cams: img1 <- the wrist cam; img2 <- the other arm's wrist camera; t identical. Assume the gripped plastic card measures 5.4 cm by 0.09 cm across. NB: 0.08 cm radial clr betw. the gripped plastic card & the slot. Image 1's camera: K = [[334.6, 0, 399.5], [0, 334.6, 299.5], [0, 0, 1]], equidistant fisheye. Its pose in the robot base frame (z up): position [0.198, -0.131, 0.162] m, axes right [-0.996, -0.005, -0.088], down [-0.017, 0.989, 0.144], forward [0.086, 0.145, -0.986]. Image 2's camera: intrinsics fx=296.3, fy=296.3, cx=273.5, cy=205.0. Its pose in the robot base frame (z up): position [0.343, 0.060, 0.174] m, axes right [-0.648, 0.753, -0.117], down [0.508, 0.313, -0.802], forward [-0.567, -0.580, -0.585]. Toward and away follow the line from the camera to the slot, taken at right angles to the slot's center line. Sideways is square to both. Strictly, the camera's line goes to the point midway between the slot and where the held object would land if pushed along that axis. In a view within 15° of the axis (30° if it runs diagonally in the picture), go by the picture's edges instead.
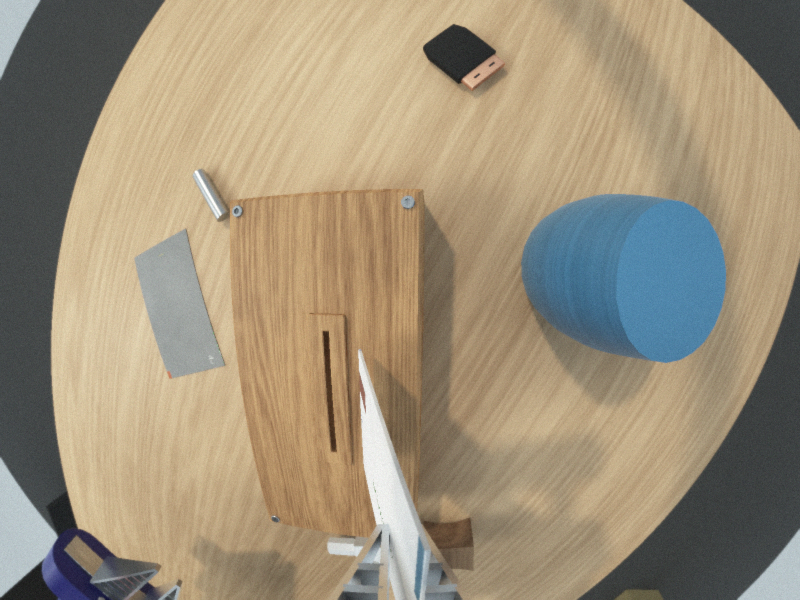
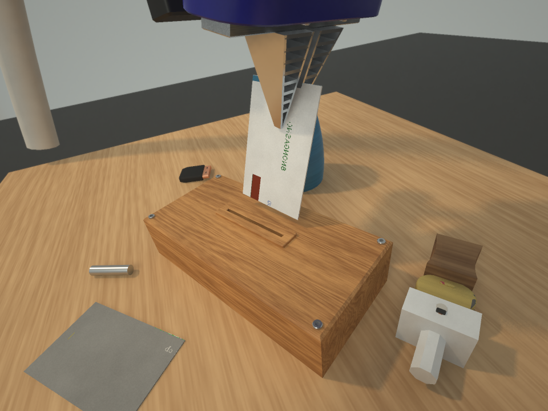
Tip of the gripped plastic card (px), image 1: (362, 413)
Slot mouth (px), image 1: (329, 396)
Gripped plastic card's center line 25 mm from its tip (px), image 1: (371, 451)
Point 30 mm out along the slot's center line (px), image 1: (304, 433)
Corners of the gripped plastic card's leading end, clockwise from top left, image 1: (358, 352), (360, 352), (365, 463), (363, 463)
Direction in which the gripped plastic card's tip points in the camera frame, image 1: [-0.21, -0.20, 0.96]
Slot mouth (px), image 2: (253, 221)
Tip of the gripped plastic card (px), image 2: (268, 205)
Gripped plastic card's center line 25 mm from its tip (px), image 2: (272, 173)
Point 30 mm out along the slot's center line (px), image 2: (245, 186)
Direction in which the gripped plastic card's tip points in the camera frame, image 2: [-0.12, 0.90, 0.42]
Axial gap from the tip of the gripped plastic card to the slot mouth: 5.9 mm
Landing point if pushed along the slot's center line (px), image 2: (269, 212)
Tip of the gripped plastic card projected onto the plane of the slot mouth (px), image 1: (364, 406)
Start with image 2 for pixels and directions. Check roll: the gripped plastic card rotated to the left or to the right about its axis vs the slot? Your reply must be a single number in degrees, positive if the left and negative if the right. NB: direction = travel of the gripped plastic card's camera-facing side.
-0.1
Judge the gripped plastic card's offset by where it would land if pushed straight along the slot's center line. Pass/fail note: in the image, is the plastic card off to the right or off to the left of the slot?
Off to the right
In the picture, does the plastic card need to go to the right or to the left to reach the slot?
It needs to go to the left.
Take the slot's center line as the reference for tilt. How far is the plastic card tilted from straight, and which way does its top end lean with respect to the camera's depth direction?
9.2 degrees, top end away from the camera
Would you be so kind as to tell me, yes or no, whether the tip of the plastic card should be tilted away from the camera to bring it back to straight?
Yes
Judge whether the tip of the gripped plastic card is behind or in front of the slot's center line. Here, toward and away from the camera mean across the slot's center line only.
Behind
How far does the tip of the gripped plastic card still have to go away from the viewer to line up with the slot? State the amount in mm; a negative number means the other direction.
-7.3
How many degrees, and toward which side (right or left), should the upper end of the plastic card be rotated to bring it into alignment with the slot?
15.2° to the left
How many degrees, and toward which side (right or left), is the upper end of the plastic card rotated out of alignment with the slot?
15.2° to the right
